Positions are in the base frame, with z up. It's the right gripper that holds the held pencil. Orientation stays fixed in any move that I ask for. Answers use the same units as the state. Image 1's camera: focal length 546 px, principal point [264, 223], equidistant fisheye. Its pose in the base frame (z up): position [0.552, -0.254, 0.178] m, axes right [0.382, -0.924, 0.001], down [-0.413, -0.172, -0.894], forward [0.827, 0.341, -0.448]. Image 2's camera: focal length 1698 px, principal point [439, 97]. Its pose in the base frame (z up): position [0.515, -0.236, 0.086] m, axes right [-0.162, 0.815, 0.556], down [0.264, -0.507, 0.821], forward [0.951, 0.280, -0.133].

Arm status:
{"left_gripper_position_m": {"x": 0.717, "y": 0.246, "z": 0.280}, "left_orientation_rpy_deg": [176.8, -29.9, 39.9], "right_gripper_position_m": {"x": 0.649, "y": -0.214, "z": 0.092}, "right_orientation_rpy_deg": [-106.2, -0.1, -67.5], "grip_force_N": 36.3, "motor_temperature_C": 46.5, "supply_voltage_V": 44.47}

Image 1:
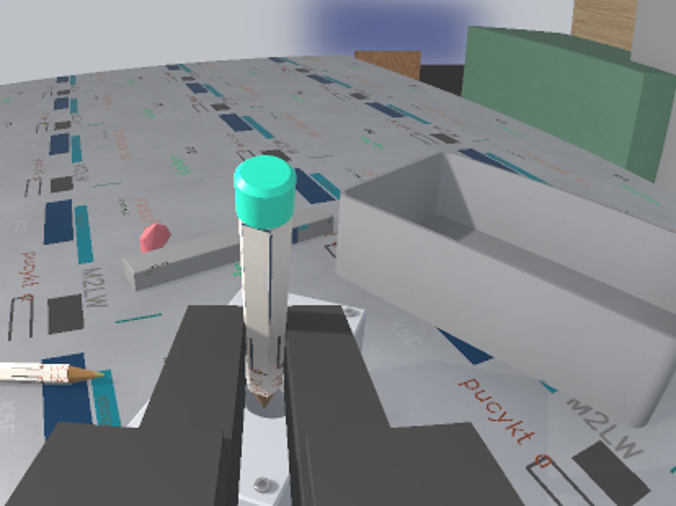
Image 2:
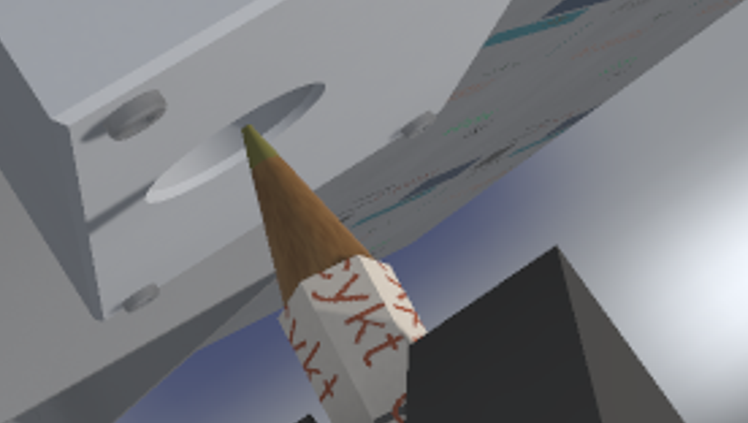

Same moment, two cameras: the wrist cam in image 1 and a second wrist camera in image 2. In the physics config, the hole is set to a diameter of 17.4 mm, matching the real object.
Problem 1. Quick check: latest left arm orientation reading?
[176.8, -29.9, 39.9]
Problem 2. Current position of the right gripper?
{"x": 0.649, "y": -0.214, "z": 0.092}
